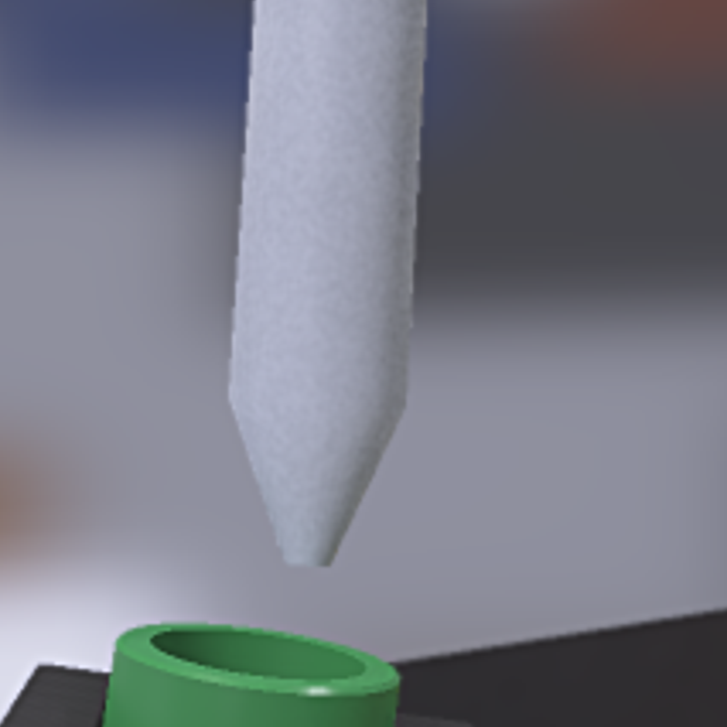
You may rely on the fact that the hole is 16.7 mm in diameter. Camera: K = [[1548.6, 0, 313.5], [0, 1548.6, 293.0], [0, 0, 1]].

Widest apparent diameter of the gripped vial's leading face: 45 px
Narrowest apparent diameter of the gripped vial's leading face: 2 px
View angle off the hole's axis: 79 degrees

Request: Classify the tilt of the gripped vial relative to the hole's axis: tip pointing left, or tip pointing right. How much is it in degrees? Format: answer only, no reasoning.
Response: 4 degrees right

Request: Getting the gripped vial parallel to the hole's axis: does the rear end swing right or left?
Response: Right
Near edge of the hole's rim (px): (254, 675)

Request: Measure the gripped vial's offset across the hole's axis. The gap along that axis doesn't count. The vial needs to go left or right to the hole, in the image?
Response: Left
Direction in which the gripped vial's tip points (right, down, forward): [-0.06, 0.99, -0.14]
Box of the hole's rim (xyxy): [150, 628, 366, 680]

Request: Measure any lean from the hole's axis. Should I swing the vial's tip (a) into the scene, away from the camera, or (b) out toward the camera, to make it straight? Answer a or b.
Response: a

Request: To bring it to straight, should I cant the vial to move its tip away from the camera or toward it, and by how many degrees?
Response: Tip away from the camera, 5°
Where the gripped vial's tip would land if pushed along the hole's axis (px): (296, 649)
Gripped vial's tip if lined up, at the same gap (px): (270, 565)
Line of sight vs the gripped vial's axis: 88 degrees
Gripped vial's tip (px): (307, 564)

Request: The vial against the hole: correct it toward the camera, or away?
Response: toward the camera
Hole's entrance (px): (258, 653)
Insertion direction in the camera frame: [-0.14, 0.99, -0.04]
